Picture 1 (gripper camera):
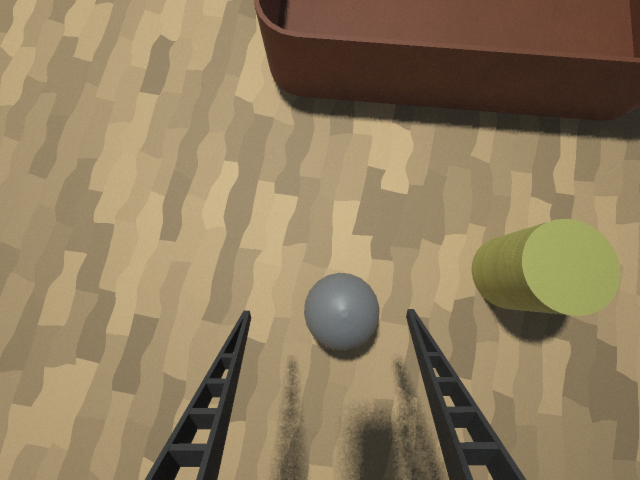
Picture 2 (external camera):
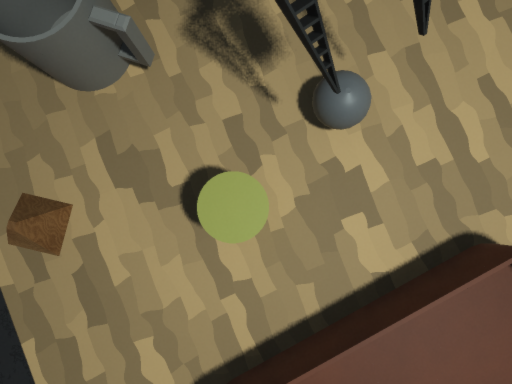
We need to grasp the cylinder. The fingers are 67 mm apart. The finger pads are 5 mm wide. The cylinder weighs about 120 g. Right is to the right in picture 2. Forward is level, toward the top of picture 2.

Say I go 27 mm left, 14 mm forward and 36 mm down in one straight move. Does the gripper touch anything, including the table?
No.
